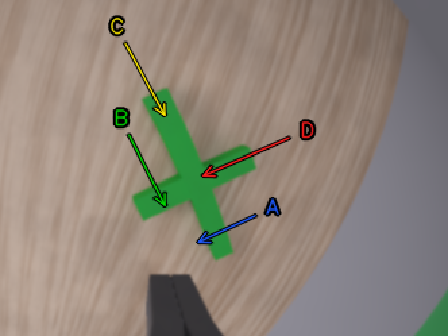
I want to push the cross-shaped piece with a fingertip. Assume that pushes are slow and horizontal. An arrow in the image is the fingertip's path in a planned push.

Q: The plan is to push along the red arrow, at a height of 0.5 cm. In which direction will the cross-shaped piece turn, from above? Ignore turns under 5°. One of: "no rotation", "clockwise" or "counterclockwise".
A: no rotation
